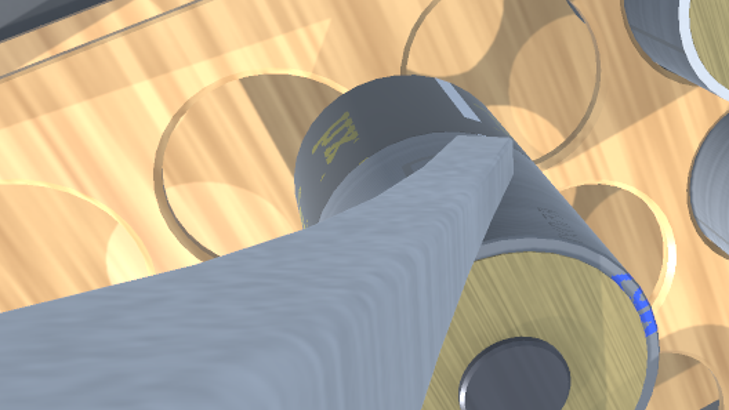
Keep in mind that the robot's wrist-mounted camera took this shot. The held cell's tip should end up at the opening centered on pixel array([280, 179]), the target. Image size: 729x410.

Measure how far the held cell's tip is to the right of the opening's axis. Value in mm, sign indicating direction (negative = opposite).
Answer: 14
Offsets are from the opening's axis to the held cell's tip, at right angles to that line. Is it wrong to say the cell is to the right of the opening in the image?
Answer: No
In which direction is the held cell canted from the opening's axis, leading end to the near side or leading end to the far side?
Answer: Near side
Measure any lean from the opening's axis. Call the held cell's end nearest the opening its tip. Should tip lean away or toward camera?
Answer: away
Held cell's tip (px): (407, 177)
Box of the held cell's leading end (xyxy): [294, 74, 511, 273]
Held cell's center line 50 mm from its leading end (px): (513, 384)
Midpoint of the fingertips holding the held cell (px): (490, 305)
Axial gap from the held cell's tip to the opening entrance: 9 mm
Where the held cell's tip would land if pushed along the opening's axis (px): (395, 156)
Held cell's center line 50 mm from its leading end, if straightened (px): (514, 364)
